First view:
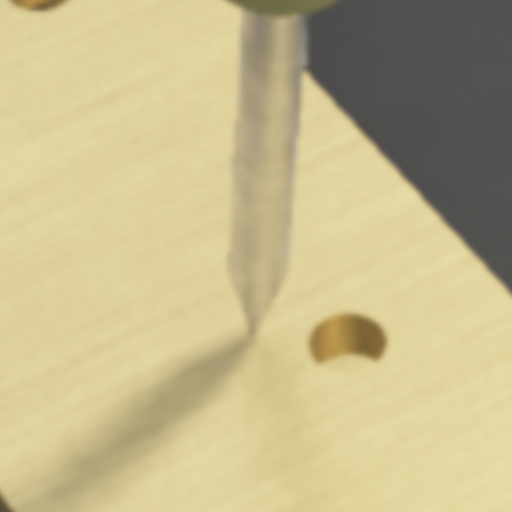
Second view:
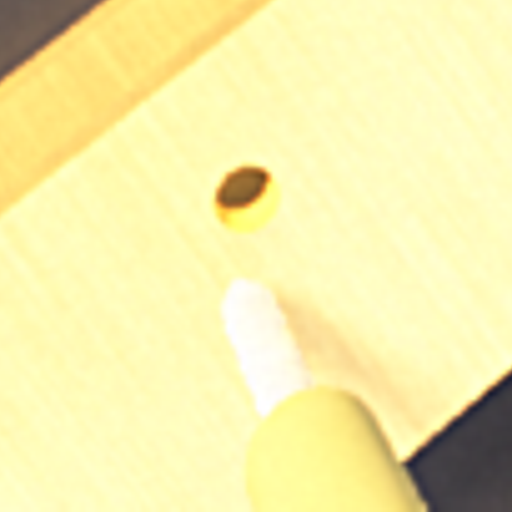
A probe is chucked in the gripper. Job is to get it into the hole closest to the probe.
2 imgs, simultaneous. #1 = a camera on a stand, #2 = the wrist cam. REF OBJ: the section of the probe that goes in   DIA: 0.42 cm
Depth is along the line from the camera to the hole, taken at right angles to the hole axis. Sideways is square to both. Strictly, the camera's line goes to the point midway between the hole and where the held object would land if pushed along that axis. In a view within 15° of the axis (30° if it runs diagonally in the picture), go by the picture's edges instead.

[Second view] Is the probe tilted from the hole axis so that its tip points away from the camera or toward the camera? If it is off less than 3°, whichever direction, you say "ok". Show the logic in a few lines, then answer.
If it were straight, the probe would be seen about 26° from end-on
It's seen about 21° from end-on
Its tail end leans 26 - 21 = 5° toward the camera, so its tip points away from the camera
Final answer: away
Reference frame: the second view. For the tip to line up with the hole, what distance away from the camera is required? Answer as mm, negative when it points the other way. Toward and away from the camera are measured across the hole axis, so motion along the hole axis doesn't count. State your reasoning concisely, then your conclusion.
The second view: tip at (237, 282), hole at (247, 198)
The first view: tip at (253, 330), hole at (347, 342)
Let g be the gap along the axis, d the offset away from the second view's camera, and s the offset to the right in the second view
s ≈ -3.1 mm
In the second view it looks 5.4 mm out along the axis: 0.41 g + 0.91 d + 0.02 s = 5.4
In the first view it looks 1.2 mm out along the axis: 0.66 g - 0.2 d - 0.72 s = 1.2
Solving: g = 0.2 mm, d = 5.9 mm
Final answer: -5.9
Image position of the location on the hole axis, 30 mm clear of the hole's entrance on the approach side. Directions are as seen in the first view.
(332, 25)
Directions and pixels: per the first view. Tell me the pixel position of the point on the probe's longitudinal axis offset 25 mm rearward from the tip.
(270, 71)
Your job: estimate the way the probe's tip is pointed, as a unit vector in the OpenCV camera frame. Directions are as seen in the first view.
[-0.09, 0.71, 0.70]
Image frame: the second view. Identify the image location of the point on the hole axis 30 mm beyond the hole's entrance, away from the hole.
(318, 379)
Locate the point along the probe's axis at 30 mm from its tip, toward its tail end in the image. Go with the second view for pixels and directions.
(304, 436)
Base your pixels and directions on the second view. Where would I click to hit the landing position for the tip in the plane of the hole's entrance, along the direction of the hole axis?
(236, 281)
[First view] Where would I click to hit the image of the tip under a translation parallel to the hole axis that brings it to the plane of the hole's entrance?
(253, 332)
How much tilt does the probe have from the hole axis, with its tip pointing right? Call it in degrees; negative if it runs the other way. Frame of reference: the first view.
-5
